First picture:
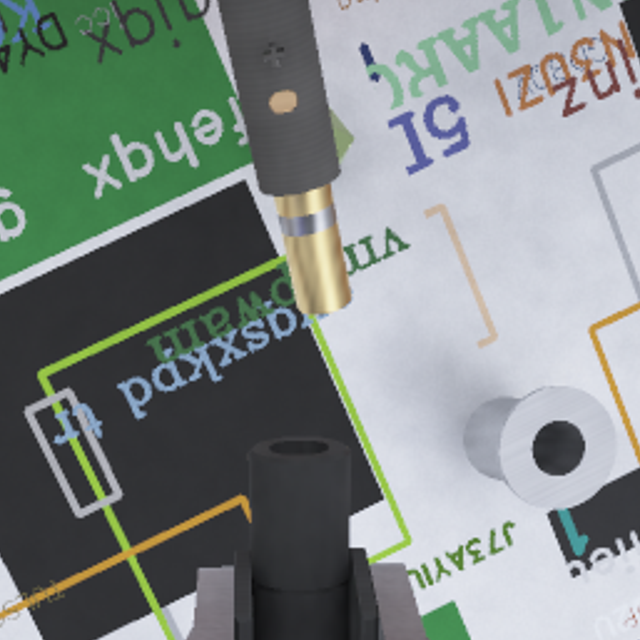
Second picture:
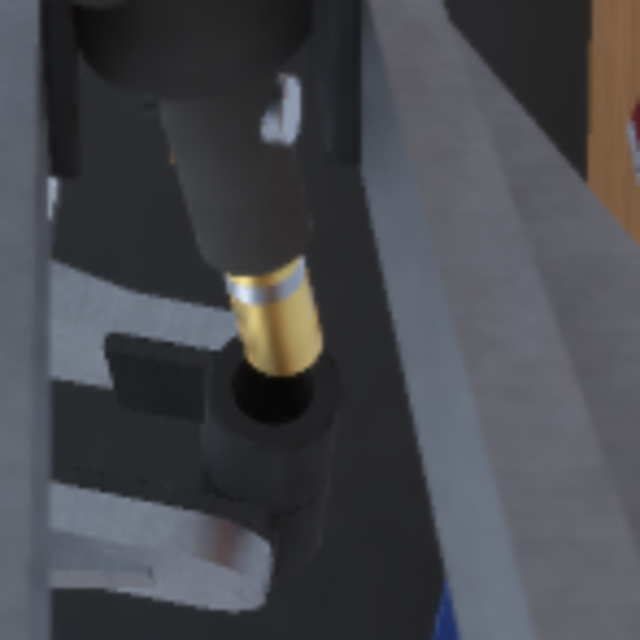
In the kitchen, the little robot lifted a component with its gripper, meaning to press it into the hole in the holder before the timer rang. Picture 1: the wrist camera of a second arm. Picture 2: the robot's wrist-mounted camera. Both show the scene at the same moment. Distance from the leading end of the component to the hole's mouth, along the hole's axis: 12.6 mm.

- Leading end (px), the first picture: (325, 303)
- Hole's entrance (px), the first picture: (299, 447)
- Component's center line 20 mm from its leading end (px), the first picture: (277, 70)
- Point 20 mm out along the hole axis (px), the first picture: (296, 217)
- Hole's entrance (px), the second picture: (273, 386)
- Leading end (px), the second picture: (284, 346)
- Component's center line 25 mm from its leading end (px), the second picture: (213, 72)
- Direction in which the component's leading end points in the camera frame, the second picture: [0.22, 0.70, 0.67]
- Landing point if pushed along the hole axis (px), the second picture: (277, 422)
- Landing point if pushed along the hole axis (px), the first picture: (325, 444)

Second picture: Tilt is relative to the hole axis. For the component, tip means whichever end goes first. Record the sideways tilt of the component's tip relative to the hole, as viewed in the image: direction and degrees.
Right, 12°

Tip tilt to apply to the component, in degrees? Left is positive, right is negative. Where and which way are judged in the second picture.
+12°

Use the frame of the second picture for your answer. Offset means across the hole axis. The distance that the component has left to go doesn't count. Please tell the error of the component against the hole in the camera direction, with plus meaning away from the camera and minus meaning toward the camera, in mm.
-2.5 mm

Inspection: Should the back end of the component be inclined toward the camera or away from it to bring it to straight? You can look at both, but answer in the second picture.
The back end should be inclined 13° toward the camera.

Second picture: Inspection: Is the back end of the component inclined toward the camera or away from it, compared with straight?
The back end is inclined 13° away from the camera.

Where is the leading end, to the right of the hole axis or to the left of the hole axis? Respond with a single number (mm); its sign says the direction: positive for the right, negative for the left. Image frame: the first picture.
2.4

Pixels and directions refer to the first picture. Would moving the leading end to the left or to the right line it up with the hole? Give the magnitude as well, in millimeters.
Left, 2.4 mm

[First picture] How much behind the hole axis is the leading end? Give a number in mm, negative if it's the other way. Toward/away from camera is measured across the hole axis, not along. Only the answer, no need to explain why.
0.9

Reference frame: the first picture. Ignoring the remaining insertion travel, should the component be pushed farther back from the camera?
No.
